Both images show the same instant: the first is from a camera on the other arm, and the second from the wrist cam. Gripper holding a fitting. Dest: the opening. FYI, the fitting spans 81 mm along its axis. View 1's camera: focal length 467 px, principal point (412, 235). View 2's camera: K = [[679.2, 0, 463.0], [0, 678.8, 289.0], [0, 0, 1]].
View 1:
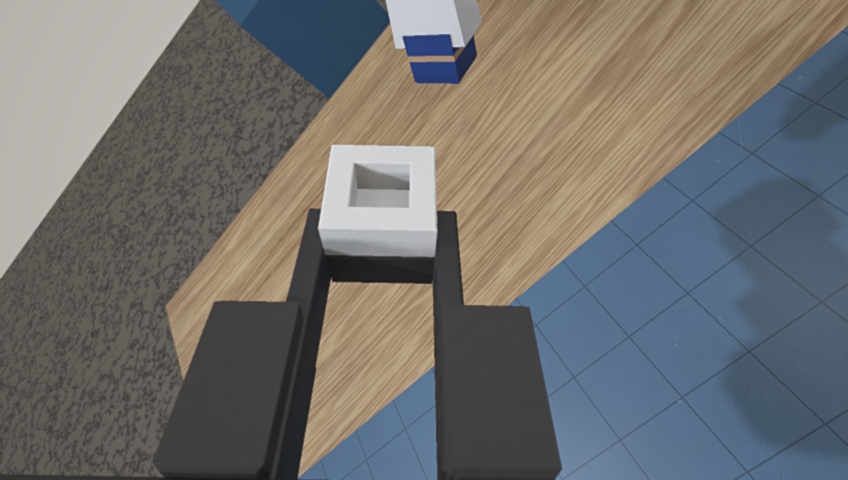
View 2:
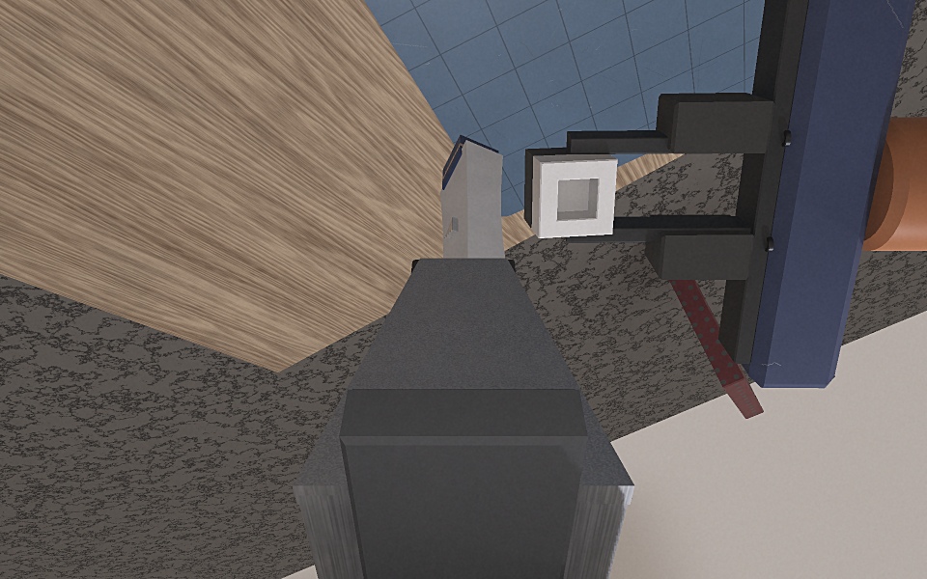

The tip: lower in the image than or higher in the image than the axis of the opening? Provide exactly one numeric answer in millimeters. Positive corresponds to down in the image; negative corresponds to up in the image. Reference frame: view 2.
-14

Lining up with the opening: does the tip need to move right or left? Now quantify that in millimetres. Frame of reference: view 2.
right, 34 mm

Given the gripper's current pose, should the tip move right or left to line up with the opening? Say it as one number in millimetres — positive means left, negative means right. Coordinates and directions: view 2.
-34

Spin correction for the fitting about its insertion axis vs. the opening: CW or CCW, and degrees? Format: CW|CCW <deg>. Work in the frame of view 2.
CCW 24.6

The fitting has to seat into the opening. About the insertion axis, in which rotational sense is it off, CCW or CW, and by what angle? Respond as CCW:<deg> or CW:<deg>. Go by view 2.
CW:24.6

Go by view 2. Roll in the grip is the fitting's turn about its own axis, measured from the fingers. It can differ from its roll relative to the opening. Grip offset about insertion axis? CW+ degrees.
+24.6°

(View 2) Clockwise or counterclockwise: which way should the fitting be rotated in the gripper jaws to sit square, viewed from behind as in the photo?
Counterclockwise

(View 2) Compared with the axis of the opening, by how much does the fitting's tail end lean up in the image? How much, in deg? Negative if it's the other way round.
-16.0

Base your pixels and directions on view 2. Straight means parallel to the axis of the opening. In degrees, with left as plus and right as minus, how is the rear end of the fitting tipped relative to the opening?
+6.9°

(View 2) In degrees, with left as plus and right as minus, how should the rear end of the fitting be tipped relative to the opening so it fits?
-6.9°
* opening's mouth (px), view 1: (380, 183)
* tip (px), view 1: (446, 70)
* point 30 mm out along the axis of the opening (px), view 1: (373, 62)
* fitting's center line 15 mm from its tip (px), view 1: (432, 11)
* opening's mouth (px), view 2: (577, 199)
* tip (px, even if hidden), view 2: (470, 159)
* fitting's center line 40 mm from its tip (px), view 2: (471, 235)
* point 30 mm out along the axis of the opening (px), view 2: (608, 227)
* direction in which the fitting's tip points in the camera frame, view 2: [0.00, -0.62, 0.79]
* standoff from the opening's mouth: 5 mm
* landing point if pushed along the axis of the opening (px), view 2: (468, 156)
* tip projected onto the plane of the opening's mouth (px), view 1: (445, 86)
